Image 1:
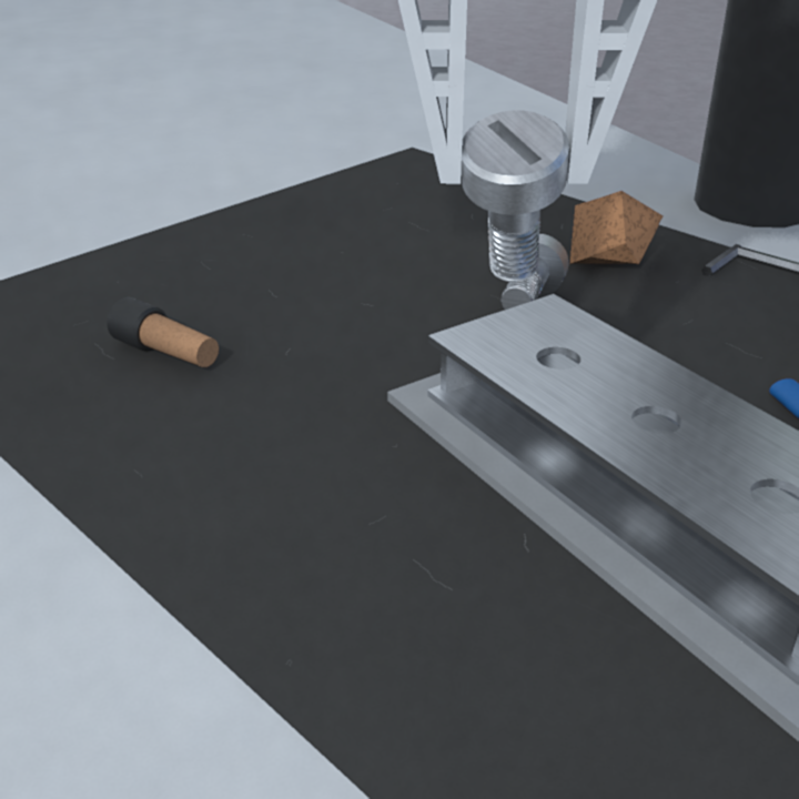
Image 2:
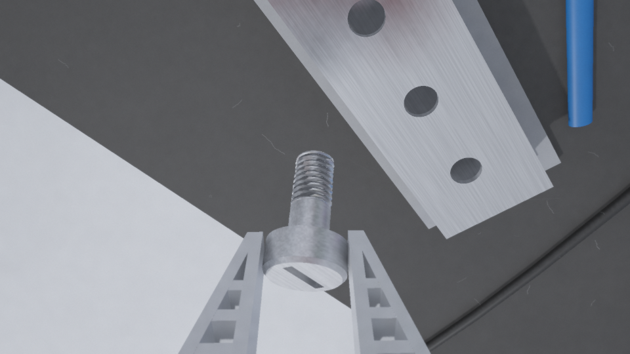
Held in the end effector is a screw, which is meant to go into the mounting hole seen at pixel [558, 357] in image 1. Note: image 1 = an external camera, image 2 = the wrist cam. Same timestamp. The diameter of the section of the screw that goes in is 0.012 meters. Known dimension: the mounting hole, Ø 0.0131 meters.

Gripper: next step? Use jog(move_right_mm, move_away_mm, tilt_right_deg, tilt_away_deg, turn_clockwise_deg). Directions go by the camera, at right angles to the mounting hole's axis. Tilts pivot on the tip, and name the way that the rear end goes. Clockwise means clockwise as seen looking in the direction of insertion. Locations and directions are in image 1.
jog(13.8, 32.2, 2, 23, 0)
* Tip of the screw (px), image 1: (514, 264)
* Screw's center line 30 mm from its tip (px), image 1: (514, 170)
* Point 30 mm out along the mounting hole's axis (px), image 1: (568, 264)
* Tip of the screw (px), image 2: (315, 160)
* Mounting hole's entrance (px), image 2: (366, 18)
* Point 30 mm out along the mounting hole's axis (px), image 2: (375, 49)
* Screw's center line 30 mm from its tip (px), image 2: (306, 251)
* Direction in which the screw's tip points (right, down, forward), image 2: [0.08, -0.84, 0.54]
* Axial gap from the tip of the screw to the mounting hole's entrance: 43 mm
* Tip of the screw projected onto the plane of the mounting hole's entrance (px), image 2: (314, 98)
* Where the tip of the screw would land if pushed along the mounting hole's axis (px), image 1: (503, 414)
